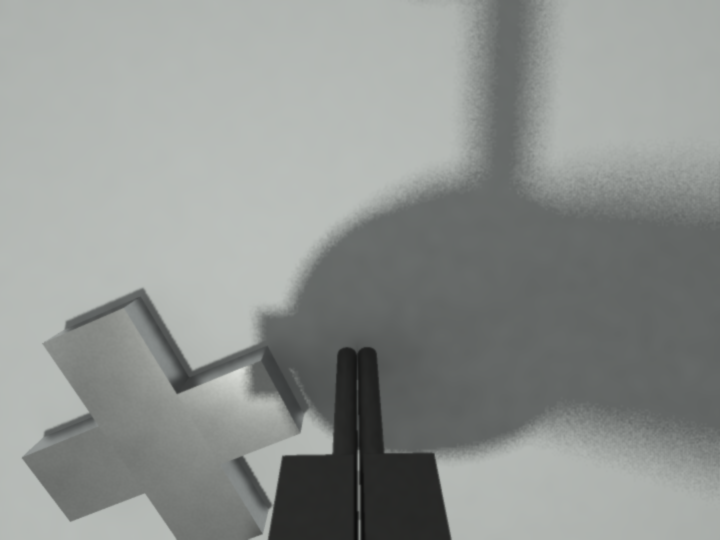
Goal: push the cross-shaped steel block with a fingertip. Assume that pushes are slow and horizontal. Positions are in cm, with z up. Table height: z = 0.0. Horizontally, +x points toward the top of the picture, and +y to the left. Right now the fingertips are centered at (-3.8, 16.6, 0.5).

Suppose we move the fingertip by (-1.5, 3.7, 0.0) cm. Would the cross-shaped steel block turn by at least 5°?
No.

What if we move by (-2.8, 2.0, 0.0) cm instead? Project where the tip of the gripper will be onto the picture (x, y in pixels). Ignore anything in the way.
(297, 438)

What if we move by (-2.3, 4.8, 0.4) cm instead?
(209, 436)

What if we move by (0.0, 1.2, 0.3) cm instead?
(318, 368)
